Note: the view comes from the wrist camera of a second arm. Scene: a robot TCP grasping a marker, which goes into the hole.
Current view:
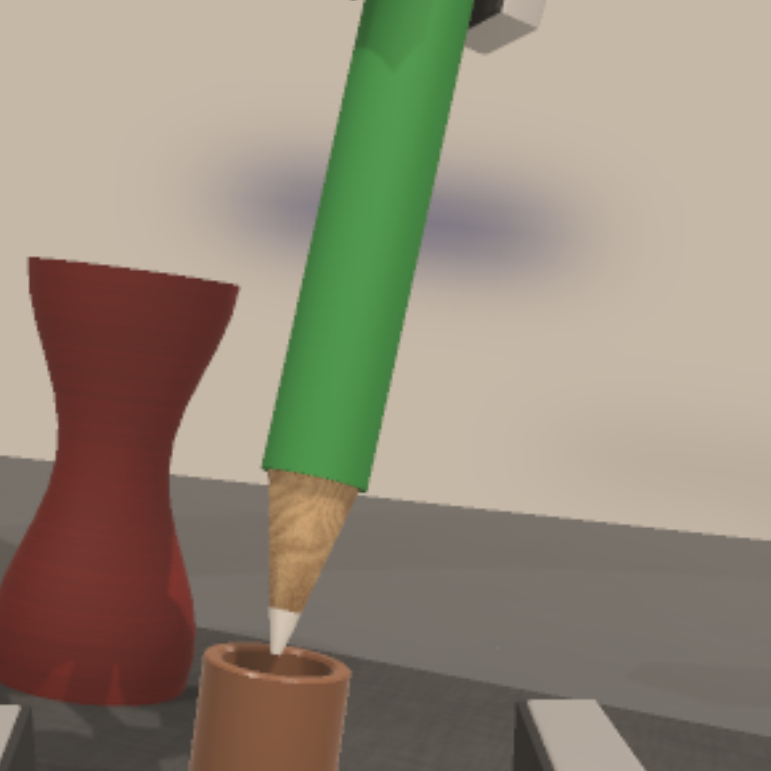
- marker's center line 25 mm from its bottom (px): [308, 503]
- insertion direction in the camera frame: [-0.13, 0.98, 0.14]
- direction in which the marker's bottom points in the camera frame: [-0.21, 0.98, -0.04]
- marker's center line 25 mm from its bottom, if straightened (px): [296, 501]
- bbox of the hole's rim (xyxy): [221, 646, 334, 676]
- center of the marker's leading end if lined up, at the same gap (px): [278, 654]
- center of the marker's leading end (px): [275, 654]

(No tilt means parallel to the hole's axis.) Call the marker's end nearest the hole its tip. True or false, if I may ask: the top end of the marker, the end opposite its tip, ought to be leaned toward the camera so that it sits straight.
True

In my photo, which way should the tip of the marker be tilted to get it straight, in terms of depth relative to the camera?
Away from the camera
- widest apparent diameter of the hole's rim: 114 px
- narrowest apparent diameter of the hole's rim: 26 px
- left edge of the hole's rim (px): [221, 652]
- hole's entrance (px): [277, 660]

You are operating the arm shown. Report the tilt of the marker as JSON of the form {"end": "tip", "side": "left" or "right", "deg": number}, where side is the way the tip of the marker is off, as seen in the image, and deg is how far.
{"end": "tip", "side": "left", "deg": 5}

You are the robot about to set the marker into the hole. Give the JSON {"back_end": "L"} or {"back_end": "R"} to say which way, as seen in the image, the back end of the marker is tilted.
{"back_end": "R"}
